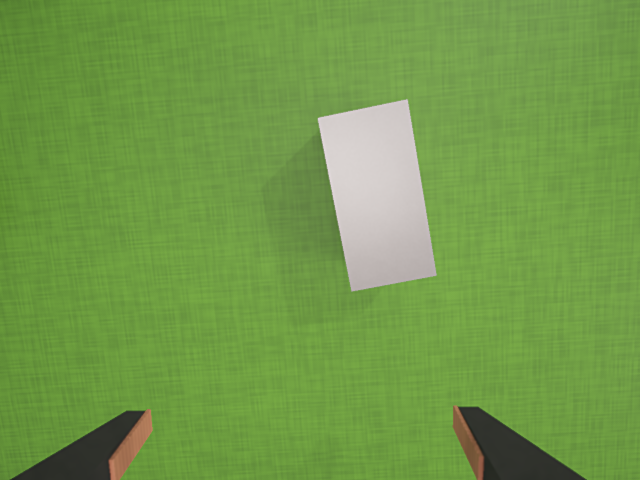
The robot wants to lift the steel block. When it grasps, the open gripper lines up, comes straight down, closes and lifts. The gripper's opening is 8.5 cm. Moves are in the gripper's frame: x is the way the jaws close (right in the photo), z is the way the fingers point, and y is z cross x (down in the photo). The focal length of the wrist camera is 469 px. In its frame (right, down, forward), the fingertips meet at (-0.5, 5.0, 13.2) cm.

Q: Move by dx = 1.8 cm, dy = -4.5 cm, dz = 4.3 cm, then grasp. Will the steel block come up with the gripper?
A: Yes.
